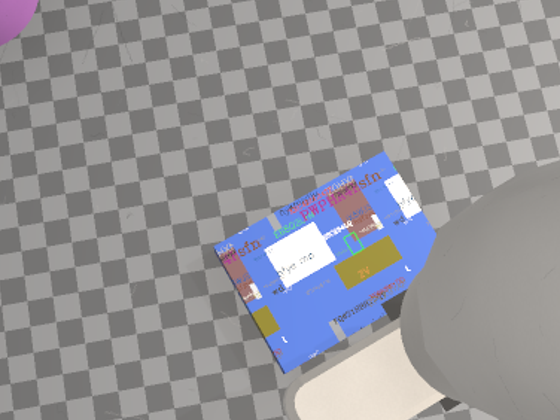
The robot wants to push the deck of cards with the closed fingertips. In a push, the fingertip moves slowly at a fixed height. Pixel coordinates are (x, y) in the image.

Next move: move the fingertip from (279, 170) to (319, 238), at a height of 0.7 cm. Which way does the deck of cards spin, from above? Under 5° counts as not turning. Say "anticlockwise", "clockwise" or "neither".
neither
